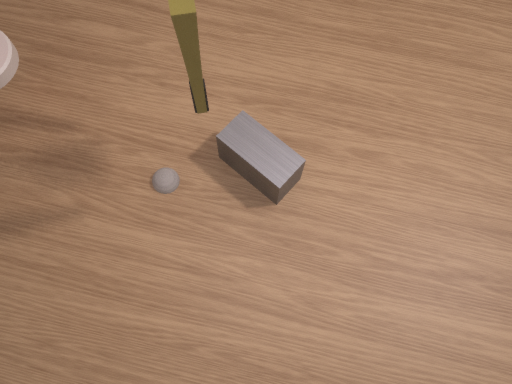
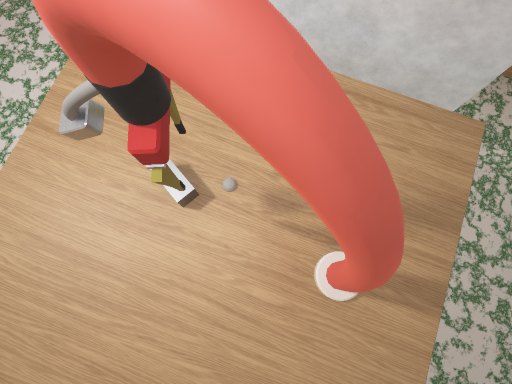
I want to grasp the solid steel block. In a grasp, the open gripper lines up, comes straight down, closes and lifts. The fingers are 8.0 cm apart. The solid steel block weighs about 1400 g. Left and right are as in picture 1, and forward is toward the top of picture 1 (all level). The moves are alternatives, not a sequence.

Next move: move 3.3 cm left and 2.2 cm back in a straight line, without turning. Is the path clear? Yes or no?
Yes

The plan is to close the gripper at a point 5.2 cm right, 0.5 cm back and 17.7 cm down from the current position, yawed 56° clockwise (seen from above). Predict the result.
It's held firmly, and lifts cleanly.

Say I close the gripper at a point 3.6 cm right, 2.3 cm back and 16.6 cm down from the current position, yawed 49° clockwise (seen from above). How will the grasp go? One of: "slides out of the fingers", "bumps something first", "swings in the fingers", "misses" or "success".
bumps something first

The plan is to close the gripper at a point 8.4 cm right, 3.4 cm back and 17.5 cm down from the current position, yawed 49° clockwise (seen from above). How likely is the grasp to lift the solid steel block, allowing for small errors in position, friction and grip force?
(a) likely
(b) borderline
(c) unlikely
b

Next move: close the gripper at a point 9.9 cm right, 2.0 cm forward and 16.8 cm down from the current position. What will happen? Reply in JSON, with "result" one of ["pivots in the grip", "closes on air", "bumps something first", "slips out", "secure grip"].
{"result": "closes on air"}

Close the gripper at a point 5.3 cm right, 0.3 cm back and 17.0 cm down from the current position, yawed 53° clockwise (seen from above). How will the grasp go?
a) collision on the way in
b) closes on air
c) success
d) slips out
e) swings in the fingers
c
